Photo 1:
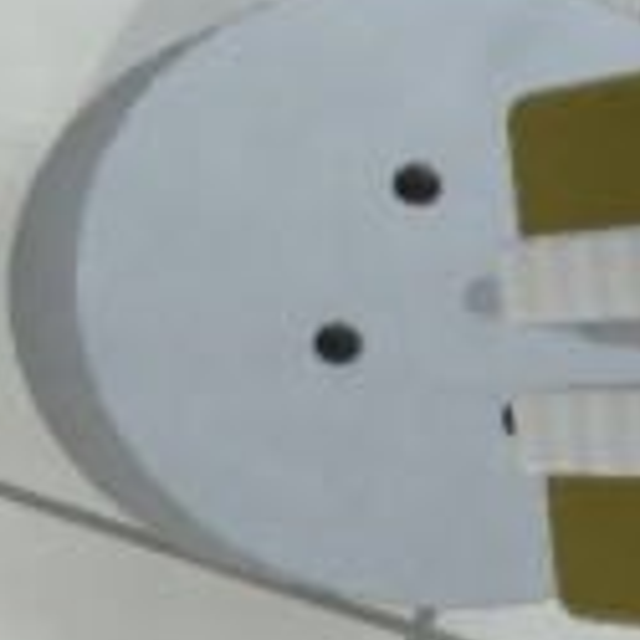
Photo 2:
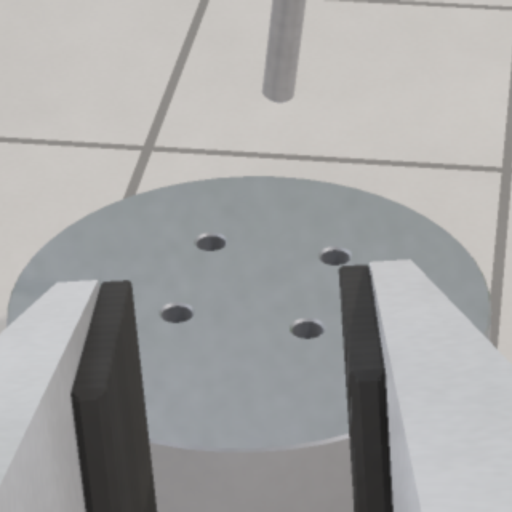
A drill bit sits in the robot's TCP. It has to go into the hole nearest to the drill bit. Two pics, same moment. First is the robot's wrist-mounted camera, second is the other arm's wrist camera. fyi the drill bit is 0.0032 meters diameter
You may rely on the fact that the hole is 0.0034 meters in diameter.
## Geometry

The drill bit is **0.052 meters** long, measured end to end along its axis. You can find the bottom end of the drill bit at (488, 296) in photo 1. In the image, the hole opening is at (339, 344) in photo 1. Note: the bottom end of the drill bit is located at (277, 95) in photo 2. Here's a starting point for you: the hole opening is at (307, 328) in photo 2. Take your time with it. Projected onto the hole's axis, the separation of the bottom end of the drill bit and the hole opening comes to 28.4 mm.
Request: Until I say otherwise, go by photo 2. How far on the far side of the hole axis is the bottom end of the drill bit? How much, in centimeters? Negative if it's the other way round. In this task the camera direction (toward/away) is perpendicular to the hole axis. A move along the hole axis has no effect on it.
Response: -0.10
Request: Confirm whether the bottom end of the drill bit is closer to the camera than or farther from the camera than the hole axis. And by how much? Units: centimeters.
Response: Closer, 0.10 cm
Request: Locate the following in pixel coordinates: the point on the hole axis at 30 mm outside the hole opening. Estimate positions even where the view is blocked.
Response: (303, 75)
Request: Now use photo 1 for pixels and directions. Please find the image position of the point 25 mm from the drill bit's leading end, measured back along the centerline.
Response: (622, 321)
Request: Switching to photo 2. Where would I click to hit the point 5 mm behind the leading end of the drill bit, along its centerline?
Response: (283, 51)
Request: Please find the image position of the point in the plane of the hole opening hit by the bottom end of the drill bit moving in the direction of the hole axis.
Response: (283, 333)
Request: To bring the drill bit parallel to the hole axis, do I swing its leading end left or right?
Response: Right
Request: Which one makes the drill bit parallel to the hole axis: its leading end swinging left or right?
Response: Right
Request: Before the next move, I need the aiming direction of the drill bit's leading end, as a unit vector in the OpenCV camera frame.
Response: [-0.14, 0.71, 0.69]
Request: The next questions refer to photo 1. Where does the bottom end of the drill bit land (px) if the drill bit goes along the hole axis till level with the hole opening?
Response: (332, 311)
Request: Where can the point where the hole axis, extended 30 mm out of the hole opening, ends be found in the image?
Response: (508, 333)
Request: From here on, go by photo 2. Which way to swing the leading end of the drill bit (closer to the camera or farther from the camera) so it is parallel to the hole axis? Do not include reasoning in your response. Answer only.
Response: Closer
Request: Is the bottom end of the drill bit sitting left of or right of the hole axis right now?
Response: Left
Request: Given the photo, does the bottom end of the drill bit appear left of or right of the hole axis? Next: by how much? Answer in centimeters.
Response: Left, 0.26 cm
